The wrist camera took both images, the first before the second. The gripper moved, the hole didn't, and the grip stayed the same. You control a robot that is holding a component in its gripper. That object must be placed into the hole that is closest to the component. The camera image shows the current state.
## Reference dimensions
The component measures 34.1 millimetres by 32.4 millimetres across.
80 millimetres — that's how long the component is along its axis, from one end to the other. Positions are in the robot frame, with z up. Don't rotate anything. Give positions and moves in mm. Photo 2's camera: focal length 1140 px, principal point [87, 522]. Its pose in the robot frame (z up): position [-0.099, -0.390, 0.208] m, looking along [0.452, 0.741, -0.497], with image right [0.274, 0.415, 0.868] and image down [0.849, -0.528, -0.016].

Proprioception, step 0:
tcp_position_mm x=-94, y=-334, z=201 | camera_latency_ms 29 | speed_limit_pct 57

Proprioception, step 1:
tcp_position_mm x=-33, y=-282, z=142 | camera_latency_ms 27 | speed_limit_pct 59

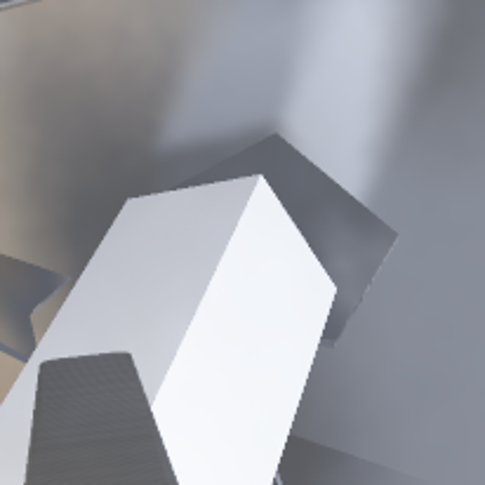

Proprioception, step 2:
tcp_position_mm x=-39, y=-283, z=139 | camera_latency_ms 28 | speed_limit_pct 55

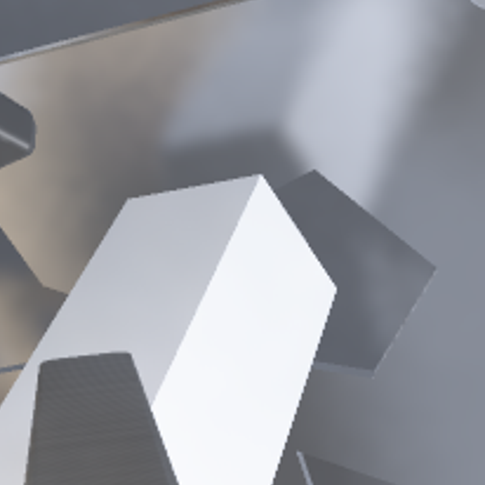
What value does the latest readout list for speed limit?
55%
